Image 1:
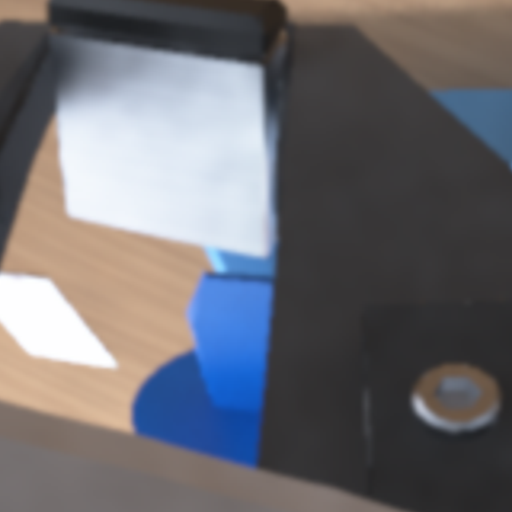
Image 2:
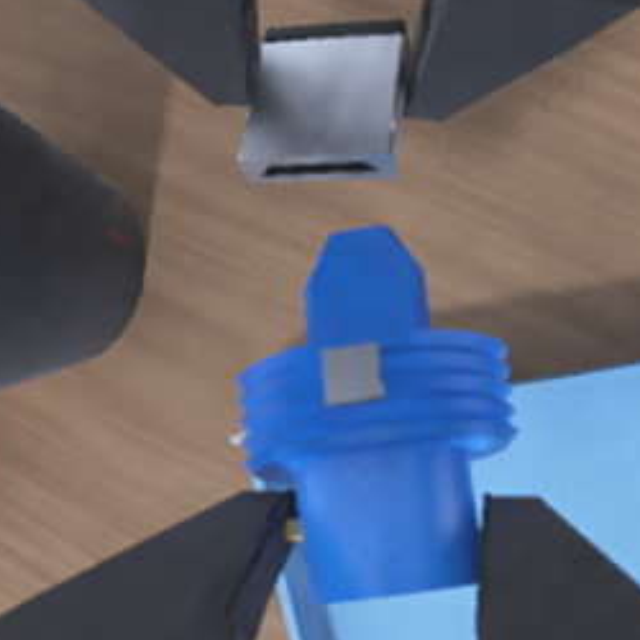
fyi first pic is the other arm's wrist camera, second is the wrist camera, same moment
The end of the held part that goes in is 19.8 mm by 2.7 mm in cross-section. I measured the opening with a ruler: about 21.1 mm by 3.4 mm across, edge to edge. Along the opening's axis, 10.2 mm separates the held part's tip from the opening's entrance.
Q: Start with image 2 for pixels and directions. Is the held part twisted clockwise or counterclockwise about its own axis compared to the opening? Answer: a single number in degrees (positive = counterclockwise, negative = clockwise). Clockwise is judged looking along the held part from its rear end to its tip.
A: 0
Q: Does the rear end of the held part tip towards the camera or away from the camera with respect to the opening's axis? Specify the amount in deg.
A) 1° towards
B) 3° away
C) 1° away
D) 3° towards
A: D
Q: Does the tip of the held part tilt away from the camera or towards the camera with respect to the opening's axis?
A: Away
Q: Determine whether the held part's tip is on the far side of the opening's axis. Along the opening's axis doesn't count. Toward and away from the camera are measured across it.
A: Yes
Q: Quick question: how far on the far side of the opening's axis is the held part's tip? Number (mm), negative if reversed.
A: +1
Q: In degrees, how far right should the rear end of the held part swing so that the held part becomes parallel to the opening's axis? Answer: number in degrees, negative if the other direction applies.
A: -9
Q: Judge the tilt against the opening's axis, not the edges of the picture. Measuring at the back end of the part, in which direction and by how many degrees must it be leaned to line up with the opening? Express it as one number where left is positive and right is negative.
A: +9°
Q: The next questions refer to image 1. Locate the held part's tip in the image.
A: (240, 277)
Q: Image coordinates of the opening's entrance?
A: (175, 217)
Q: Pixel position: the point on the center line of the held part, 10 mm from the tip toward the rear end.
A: (252, 334)
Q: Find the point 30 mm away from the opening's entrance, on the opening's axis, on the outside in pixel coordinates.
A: (189, 385)
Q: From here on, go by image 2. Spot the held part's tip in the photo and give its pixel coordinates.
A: (357, 230)
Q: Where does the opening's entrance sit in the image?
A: (318, 168)
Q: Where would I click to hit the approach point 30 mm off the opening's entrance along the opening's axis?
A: (299, 341)
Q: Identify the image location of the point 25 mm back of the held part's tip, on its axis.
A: (371, 377)
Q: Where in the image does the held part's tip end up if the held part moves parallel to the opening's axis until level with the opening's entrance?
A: (362, 176)
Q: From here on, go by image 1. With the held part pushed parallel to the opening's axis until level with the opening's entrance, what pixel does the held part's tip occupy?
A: (238, 214)
